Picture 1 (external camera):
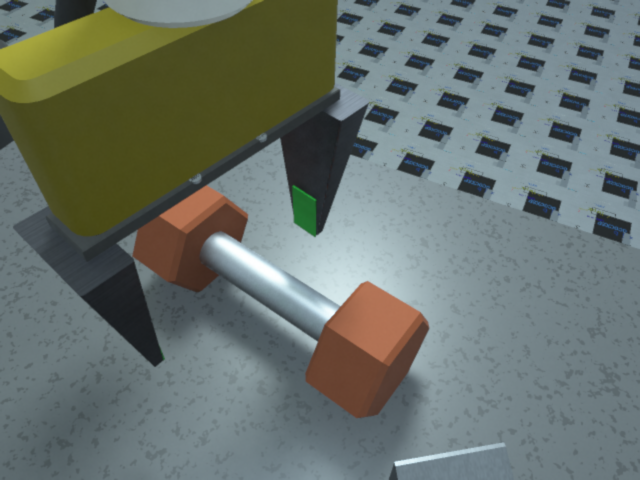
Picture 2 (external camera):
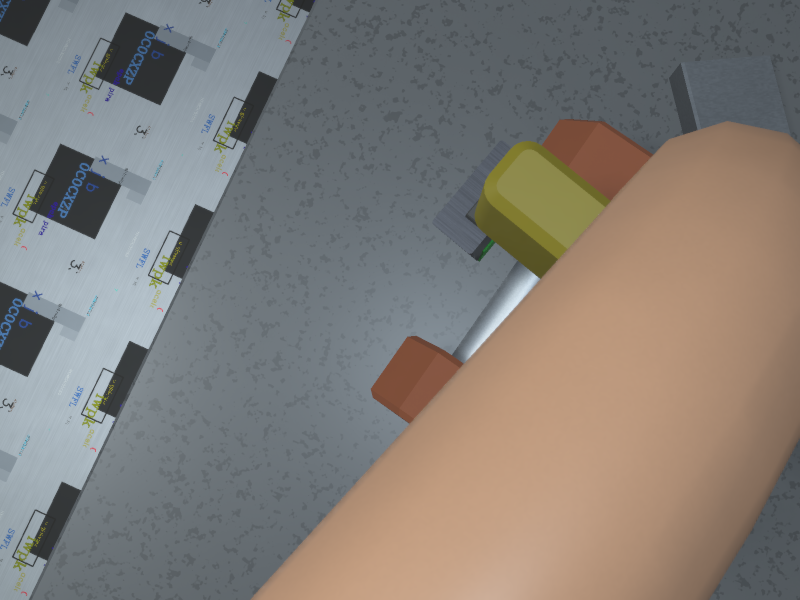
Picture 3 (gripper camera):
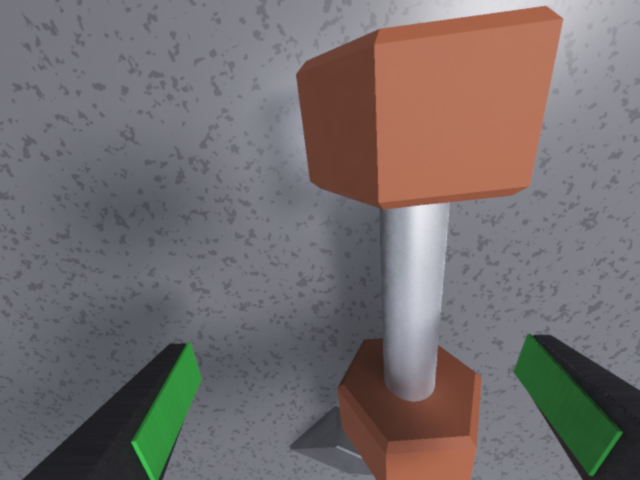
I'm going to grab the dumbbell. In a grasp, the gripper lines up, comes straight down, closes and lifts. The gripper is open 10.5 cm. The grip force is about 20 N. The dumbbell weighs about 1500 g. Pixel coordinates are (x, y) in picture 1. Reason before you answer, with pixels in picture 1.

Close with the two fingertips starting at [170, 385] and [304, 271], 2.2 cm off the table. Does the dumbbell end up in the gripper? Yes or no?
Way in: clear.
The fingers overlap it by 2.1 cm from their tips.
Width at the pads: 2.4 cm
Once gripped, the pads press on it head-on.
Weight: about 1500 g
Center of mass: [273, 287], 0.1 cm horizontally from the middle of where it's gripped
The pads can hold that.
Answer: Yes
